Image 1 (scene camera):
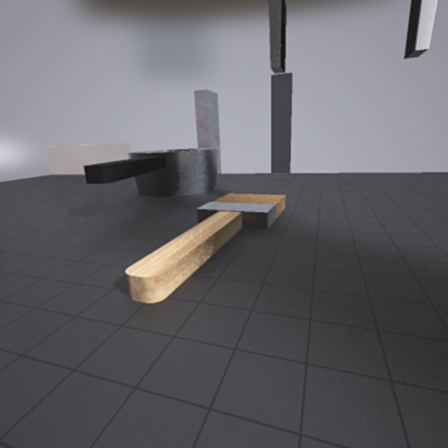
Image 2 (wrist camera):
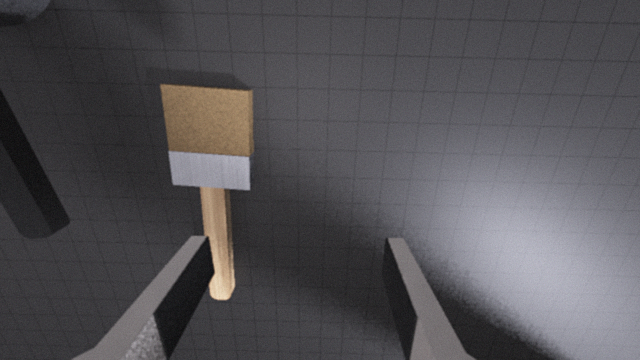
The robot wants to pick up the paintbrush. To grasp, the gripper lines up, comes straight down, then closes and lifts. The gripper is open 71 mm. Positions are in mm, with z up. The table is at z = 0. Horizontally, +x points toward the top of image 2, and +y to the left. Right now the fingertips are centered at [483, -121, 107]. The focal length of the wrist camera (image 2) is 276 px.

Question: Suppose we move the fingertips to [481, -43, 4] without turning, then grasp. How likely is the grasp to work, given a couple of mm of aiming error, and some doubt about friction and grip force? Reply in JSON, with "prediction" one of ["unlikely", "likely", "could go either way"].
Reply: {"prediction": "could go either way"}

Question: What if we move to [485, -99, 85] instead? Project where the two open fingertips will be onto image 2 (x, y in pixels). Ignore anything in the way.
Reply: [181, 221] and [327, 223]

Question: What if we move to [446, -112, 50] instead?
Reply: [239, 245] and [347, 247]
